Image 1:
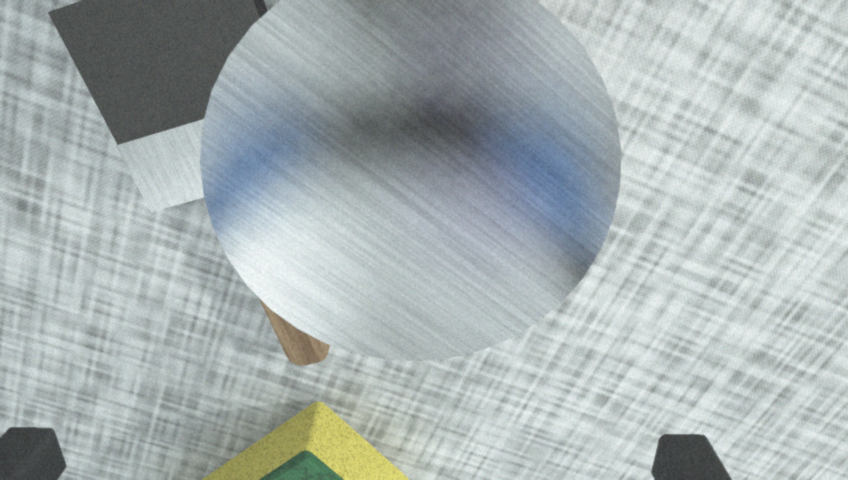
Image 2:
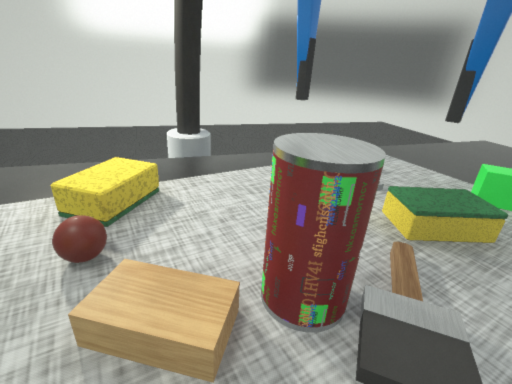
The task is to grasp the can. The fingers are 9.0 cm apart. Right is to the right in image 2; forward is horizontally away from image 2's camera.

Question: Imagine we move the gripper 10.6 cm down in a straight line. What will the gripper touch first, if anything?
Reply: The can
